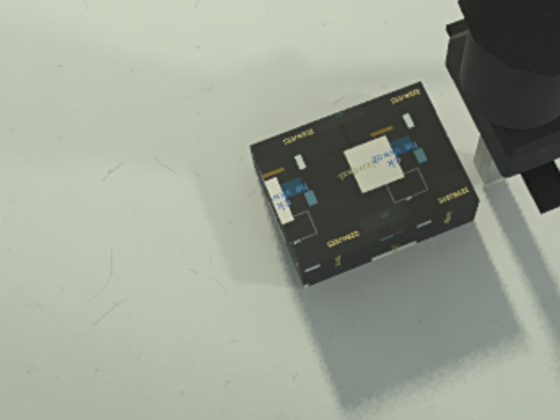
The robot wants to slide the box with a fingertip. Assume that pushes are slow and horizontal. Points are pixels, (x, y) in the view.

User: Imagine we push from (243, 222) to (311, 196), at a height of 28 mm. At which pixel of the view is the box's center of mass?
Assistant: (363, 183)

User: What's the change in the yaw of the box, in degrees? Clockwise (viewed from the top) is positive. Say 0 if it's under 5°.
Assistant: 0
